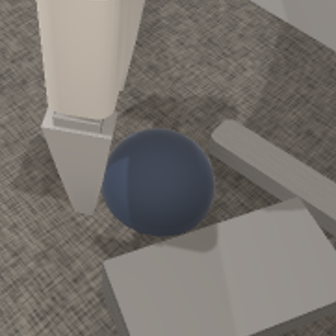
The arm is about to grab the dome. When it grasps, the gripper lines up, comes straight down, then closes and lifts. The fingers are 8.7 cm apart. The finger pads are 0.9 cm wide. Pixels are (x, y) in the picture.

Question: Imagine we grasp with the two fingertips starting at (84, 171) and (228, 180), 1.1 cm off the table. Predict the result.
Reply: It's held firmly, and lifts cleanly.
